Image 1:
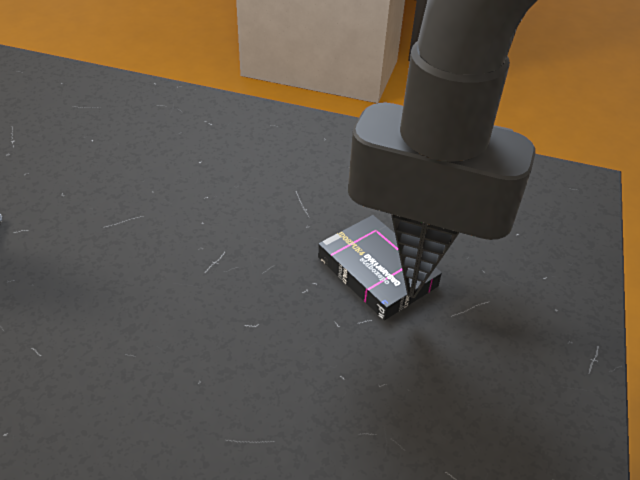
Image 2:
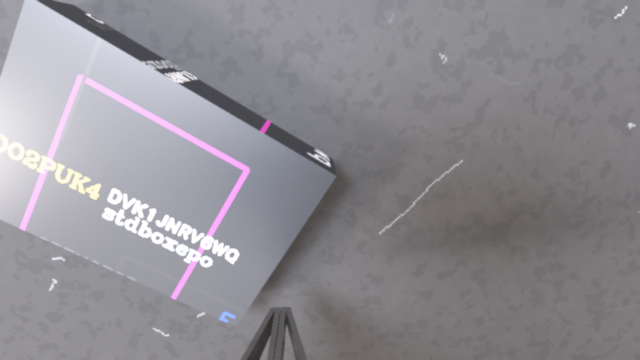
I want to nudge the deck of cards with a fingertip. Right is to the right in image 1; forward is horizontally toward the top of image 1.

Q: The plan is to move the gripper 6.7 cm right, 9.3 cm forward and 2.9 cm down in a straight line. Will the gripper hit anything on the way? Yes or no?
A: Yes
